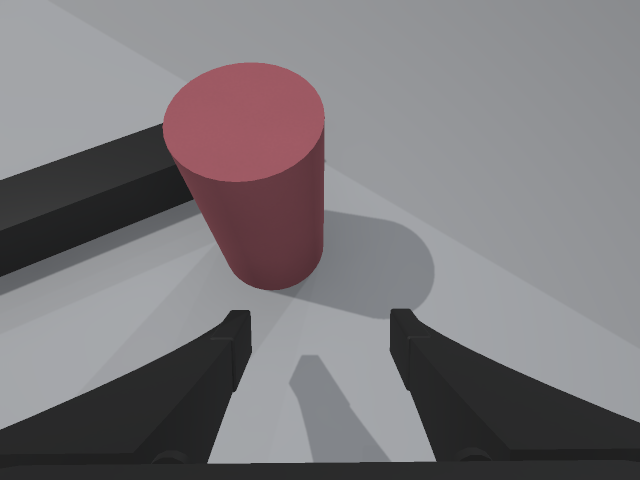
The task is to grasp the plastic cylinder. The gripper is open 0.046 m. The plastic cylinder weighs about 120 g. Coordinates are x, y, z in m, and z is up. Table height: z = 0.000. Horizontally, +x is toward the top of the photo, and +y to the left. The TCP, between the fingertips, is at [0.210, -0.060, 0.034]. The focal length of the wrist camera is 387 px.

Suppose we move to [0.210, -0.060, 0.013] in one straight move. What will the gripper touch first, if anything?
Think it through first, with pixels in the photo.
Path of the gripper's tip: [320, 331] to [320, 345]
Height above the table: 0.034 m to 0.013 m
Nothing is in the way.
Answer: Nothing
